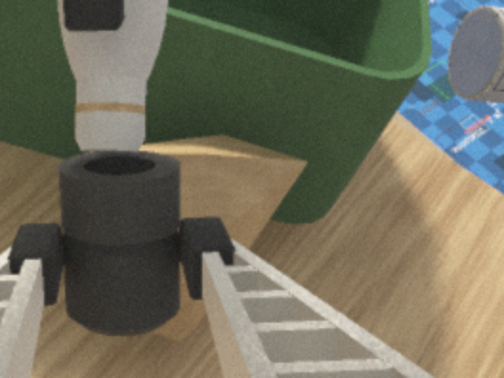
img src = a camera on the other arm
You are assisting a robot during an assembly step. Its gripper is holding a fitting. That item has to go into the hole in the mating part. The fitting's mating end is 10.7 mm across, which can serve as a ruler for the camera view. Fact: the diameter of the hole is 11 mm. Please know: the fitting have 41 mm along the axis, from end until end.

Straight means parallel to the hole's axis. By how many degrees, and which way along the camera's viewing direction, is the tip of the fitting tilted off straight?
17° toward the camera
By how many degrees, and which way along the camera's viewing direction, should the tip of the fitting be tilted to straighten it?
17° away from the camera
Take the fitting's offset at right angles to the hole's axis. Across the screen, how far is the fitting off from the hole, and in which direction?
1 mm to the left
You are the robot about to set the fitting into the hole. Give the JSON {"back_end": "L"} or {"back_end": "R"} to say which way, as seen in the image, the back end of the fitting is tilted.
{"back_end": "R"}
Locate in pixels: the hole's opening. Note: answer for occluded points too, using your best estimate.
(119, 165)
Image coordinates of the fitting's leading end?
(109, 151)
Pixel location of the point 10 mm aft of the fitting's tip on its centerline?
(111, 86)
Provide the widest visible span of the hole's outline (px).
70
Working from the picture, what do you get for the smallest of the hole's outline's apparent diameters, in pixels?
19
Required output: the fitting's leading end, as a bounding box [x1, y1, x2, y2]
[81, 150, 137, 153]
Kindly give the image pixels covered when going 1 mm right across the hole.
6.4
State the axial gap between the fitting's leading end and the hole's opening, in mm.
2
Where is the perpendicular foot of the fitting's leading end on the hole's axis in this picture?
(119, 151)
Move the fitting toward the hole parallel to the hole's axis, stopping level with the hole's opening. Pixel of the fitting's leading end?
(110, 165)
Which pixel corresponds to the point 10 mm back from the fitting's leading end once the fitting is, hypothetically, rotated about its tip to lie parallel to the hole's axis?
(107, 87)
